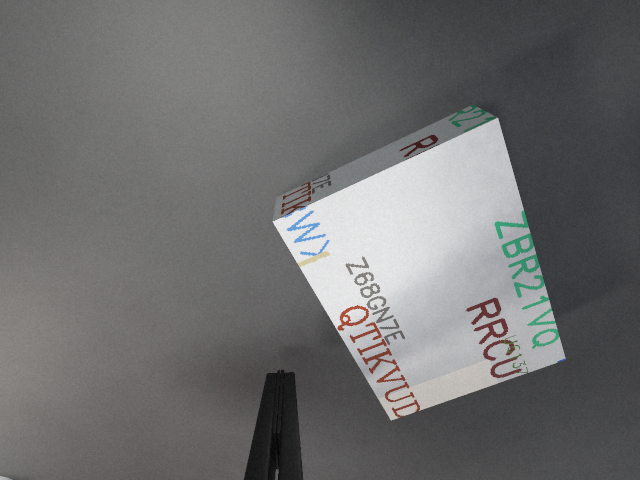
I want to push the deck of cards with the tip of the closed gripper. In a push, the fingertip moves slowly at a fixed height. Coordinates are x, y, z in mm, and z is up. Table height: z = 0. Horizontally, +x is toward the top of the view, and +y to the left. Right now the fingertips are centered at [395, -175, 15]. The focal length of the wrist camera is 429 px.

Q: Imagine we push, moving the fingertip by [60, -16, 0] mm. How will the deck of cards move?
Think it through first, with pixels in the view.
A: The push goes from [282, 387] to [326, 243].
In the view, it goes mostly up.
The center of mass is at [427, 281]. Projected to the push's height, it's at [431, 290].
The push's line passes left of the center of mass.
Pushing up, left of the center of mass, turns it clockwise.
Answer: It slides, and turns clockwise by about 20° (seen from above).
